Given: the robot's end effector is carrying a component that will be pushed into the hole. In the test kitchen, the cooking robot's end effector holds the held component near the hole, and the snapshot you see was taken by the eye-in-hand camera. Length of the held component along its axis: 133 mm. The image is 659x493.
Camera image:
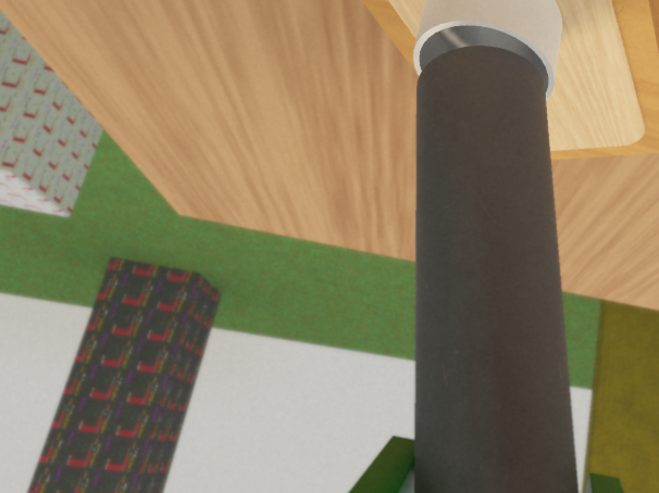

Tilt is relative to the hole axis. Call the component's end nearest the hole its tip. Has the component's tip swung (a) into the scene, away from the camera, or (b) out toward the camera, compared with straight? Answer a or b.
a

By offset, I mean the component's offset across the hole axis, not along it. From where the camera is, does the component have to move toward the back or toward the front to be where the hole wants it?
front

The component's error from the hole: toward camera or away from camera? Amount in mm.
Away from camera, 1.2 mm.

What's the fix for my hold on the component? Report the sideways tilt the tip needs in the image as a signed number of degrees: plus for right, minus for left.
10°

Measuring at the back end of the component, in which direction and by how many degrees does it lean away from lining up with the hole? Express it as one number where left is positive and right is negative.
-10°

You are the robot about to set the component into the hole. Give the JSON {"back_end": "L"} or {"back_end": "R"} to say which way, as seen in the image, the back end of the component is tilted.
{"back_end": "R"}
